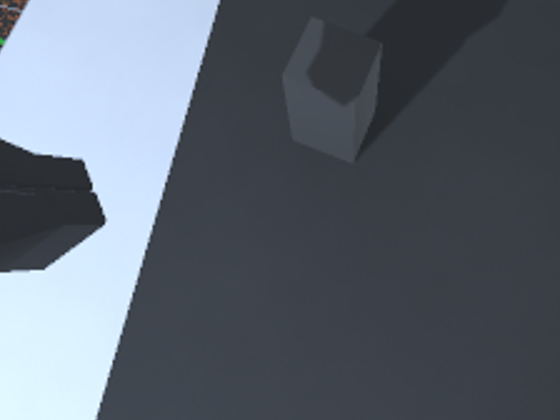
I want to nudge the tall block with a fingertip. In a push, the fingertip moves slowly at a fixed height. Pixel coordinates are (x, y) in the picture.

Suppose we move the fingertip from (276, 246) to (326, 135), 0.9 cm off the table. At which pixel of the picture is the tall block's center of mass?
(333, 95)

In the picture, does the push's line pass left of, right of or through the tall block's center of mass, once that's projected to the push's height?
Through it

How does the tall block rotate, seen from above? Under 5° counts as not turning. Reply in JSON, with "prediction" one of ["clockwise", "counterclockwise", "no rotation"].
{"prediction": "no rotation"}
